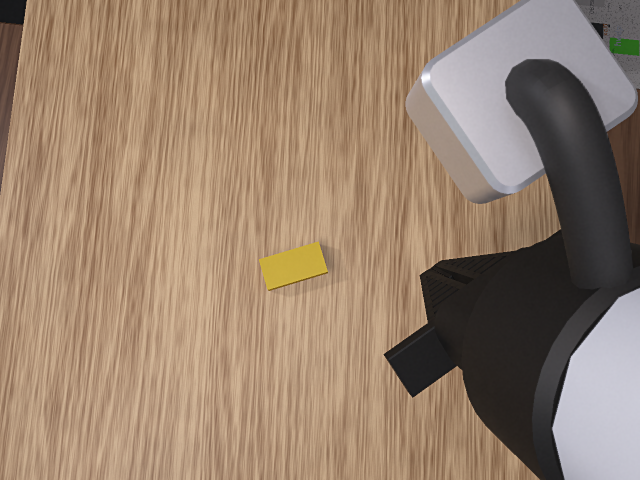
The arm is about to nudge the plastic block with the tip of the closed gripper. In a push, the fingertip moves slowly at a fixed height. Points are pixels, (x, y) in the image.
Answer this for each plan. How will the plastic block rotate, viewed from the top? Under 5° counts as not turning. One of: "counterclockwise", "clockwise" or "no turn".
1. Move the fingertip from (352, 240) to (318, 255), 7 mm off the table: no turn
